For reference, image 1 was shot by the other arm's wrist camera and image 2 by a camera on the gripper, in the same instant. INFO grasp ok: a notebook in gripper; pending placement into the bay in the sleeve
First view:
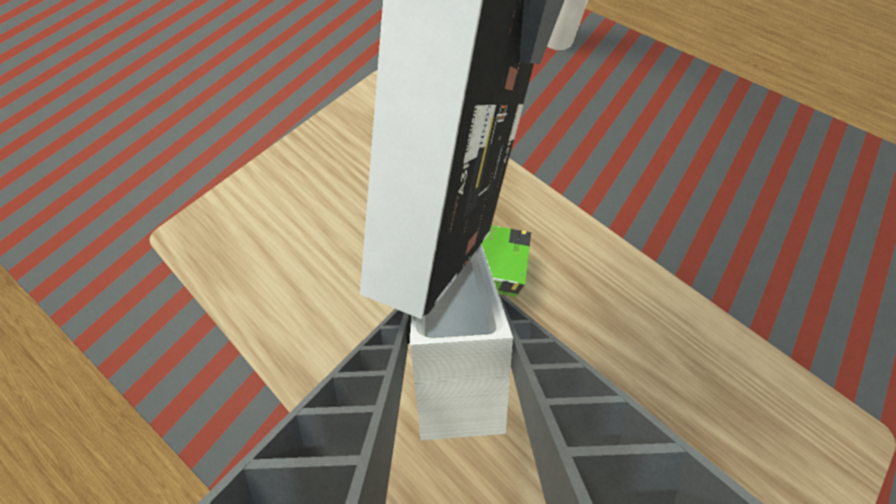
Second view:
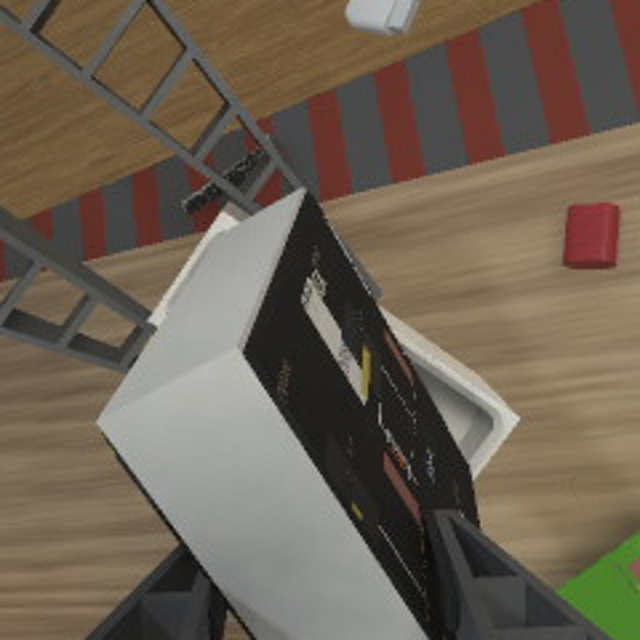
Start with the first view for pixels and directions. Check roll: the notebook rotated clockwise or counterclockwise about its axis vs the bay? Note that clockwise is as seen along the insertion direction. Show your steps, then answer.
Across its leading end, its midline runs from (414, 246) to (465, 264)
Matched to the bay, that would run from (411, 251) to (466, 259)
So it's rolled about 25° clockwise
Answer: clockwise
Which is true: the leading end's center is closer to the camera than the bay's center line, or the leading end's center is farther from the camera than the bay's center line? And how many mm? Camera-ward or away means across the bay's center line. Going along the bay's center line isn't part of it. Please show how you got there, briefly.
The first view: leading end at (439, 255), bay at (451, 266)
The second view: leading end at (352, 359), bay at (339, 371)
Let g be the gap along the axis, d the offset away from the first view's camera, and s the offset to the right in the first view
s ≈ -4.7 mm
In the first view it looks 4.4 mm out along the axis: 0.86 g + 0.51 d + 0.01 s = 4.4
In the second view it looks -1.7 mm out along the axis: 0.24 g + 0.81 d + 0.54 s = -1.7
Solving: g = 5.5 mm, d = -0.6 mm
Answer: 0.6 mm closer
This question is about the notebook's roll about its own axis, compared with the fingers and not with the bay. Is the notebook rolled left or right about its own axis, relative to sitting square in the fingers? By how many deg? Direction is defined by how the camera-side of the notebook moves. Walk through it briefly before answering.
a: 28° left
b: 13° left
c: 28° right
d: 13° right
Across its leading end, its midline runs from (414, 246) to (465, 264)
Square in the fingers, that would run from (422, 243) to (457, 269)
So it's rolled about 28° right
Answer: c
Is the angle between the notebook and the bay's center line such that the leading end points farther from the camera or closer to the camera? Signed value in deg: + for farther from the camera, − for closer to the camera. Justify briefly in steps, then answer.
If it were straight, the notebook would be seen about 61° from end-on
It's seen about 62° from end-on
Its back end leans 62 - 61 = 1° farther from the camera, so its leading end points closer to the camera
Answer: -1
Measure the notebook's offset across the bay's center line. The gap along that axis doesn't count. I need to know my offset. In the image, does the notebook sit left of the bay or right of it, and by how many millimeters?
Left of it, 4.7 mm
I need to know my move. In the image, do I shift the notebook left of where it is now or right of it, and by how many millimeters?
Right of it, 4.7 mm
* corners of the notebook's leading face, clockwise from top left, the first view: (358, 293), (448, 218), (489, 232), (423, 319)
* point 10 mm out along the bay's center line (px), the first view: (450, 244)
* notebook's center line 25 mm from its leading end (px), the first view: (450, 196)
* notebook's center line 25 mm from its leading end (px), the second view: (348, 406)
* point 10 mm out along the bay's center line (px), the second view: (343, 381)
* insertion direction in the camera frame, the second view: [-0.08, -0.24, 0.97]
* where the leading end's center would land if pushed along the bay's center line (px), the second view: (350, 354)
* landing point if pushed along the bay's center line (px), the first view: (439, 267)
